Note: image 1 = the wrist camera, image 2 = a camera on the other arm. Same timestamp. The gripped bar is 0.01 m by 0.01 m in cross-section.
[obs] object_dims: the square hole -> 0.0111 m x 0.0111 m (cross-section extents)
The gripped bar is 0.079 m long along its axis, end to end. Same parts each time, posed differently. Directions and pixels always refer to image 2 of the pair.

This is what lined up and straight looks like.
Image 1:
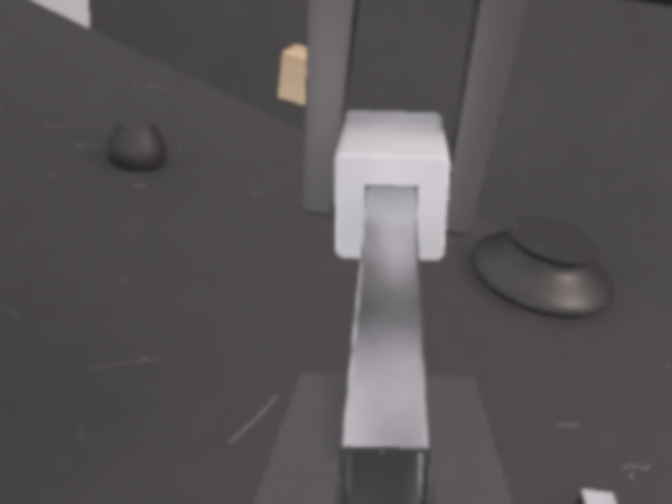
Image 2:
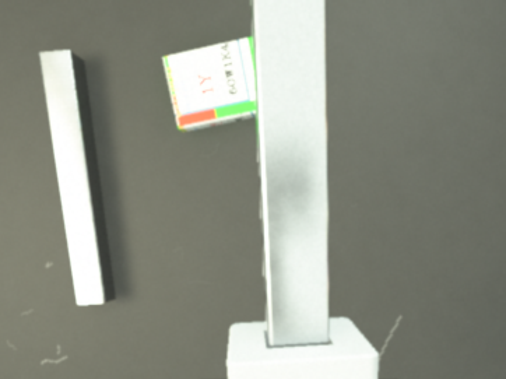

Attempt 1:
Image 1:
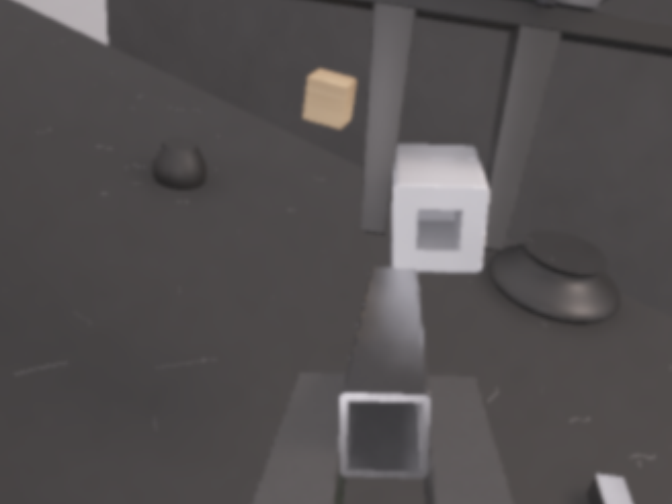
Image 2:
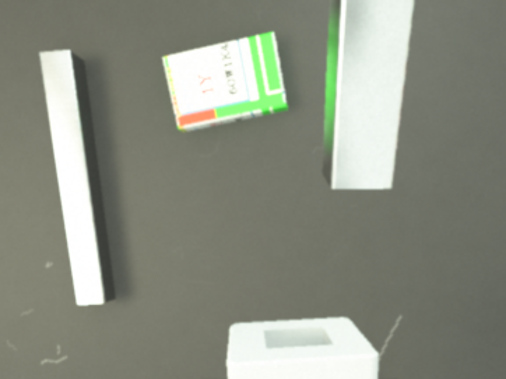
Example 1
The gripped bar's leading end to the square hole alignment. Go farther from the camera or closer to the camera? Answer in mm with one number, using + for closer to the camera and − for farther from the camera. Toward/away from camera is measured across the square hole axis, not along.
5

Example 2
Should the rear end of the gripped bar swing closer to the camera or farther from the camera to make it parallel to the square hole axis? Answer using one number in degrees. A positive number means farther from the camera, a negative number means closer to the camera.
15.8

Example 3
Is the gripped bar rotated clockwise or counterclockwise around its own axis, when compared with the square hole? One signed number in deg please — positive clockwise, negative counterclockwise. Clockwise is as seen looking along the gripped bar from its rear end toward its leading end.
0.0

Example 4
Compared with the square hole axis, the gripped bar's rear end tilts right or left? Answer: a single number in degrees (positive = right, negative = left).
3.4

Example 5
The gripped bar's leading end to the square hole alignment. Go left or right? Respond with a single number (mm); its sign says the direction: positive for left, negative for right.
10
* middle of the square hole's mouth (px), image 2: (296, 337)
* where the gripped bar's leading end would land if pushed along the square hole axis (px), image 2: (354, 327)
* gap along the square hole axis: 26 mm

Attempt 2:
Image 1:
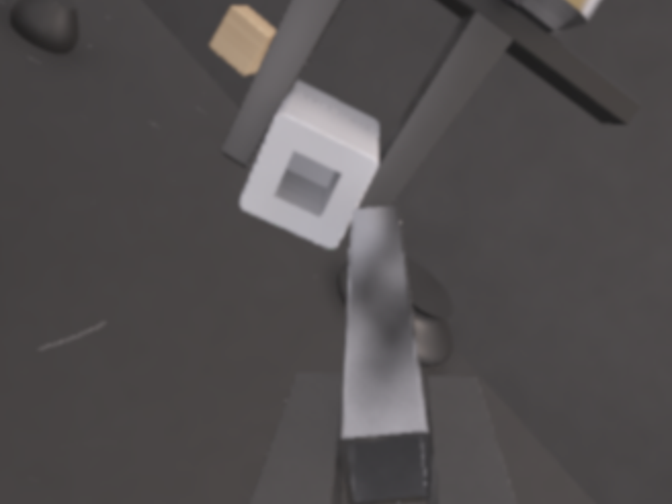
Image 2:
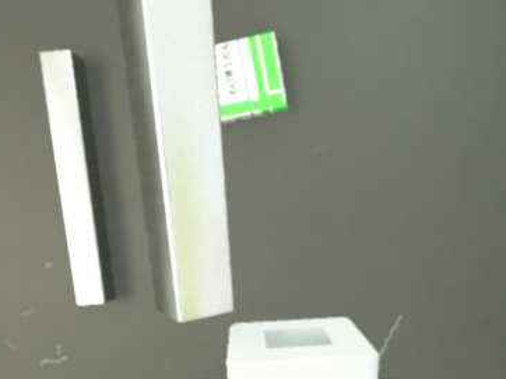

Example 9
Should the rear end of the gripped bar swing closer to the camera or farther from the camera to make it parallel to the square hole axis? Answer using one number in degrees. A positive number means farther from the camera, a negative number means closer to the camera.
2.5

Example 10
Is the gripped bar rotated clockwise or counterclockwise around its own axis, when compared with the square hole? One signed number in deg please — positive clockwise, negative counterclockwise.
-31.6

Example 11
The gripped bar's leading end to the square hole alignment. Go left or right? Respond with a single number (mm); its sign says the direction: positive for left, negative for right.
-17
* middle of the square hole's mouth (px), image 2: (296, 337)
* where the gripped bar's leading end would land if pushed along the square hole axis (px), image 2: (197, 342)
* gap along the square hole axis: 6 mm

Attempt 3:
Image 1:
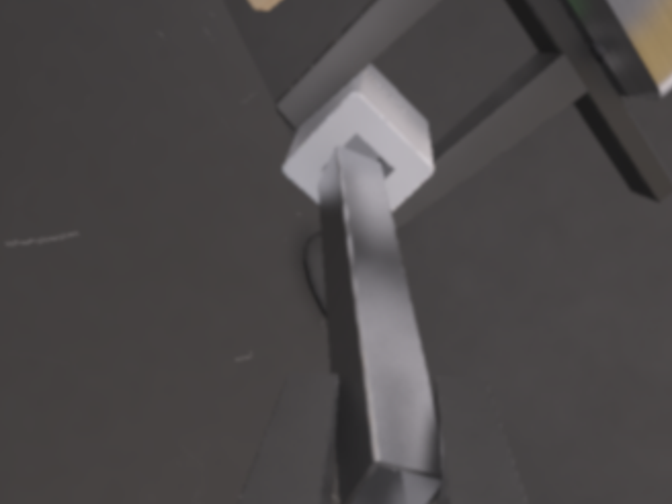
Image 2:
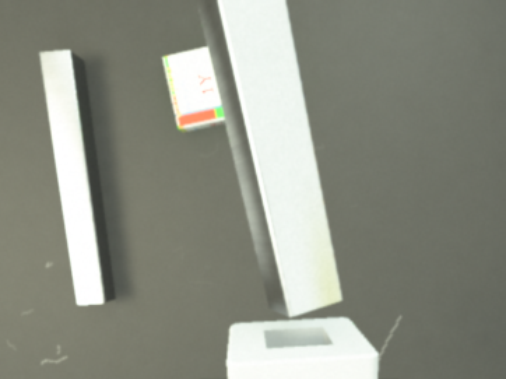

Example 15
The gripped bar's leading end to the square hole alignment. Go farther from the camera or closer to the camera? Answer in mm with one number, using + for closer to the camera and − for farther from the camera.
1

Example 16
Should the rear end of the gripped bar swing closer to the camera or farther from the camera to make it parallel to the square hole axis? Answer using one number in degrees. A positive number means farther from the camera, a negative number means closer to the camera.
0.6

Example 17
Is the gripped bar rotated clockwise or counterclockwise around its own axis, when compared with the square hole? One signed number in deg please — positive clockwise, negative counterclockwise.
-18.0

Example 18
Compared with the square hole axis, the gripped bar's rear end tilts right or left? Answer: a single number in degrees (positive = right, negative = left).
-10.4

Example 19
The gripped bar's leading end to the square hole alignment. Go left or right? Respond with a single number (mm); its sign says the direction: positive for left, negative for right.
2
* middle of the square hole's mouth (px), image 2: (296, 337)
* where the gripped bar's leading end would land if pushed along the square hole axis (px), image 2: (305, 335)
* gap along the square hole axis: 6 mm
